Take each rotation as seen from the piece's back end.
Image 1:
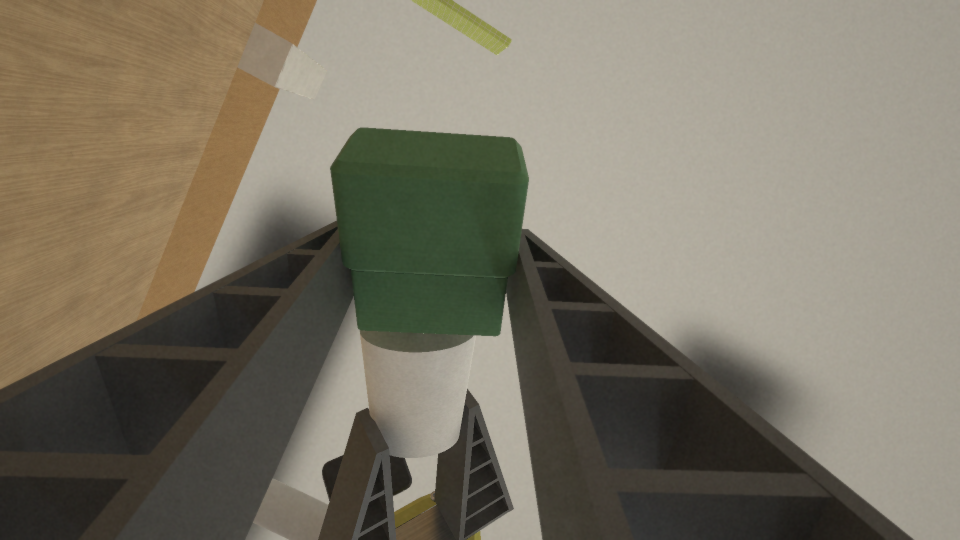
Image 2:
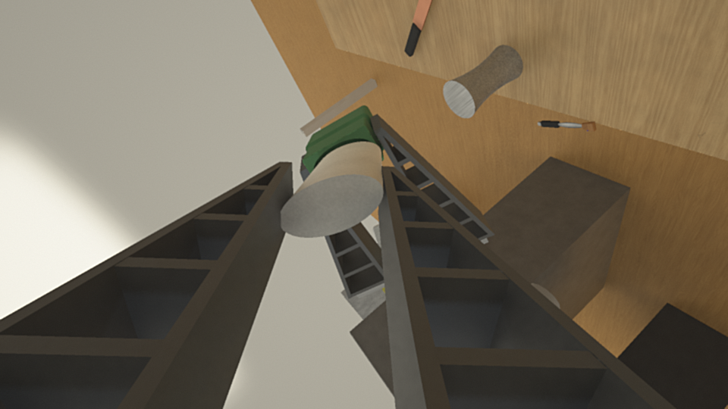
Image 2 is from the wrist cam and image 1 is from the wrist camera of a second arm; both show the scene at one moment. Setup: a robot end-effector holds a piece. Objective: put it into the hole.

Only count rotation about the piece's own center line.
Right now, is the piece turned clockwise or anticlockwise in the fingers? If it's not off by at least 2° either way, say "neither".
Anticlockwise

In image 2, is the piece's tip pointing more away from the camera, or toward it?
Away

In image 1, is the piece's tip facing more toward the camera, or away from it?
Toward
